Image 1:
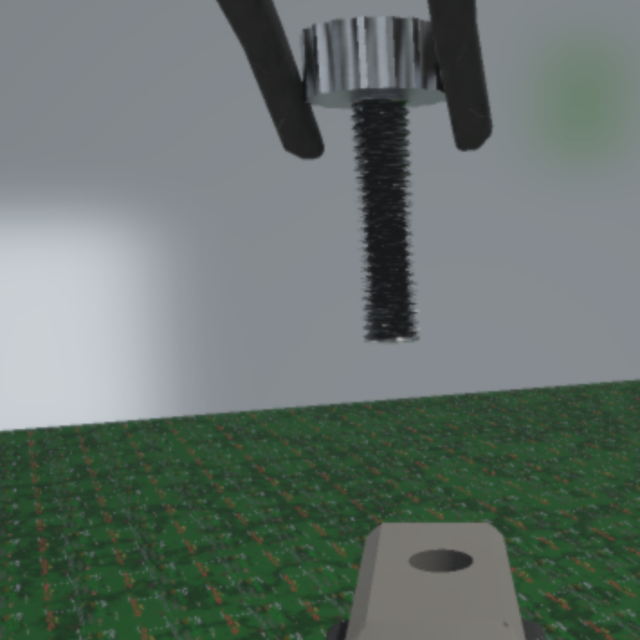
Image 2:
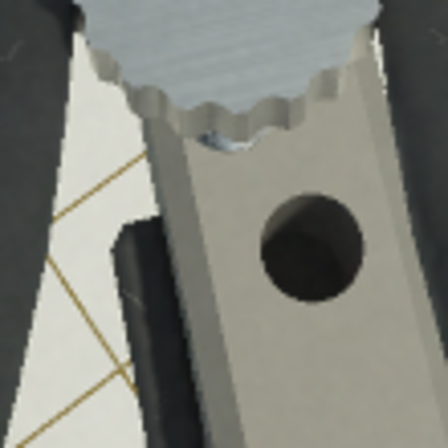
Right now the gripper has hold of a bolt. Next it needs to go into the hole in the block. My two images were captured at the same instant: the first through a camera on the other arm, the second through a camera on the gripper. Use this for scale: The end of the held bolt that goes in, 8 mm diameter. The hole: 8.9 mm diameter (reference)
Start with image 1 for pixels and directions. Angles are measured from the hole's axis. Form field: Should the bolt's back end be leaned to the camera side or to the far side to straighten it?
The back end should be leaned 2° to the camera side.
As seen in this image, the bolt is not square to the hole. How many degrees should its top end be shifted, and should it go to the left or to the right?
2 degrees, to the right
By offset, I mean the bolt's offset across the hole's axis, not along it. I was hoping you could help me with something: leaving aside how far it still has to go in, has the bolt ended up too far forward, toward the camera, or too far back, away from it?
back
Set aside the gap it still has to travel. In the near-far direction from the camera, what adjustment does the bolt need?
Move it nearer the camera.
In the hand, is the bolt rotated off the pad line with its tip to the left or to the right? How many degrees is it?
0 degrees
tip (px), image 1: [391, 340]
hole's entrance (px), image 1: [441, 560]
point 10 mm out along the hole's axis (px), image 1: [440, 489]
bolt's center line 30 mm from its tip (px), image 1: [379, 108]
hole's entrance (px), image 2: [312, 247]
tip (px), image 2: [229, 99]
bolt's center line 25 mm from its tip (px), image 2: [227, 9]
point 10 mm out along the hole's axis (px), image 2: [321, 229]
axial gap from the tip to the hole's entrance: 29 mm
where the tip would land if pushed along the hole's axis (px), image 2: [216, 168]
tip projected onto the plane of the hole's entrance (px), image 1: [395, 540]
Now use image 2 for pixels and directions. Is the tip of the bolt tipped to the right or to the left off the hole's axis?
right
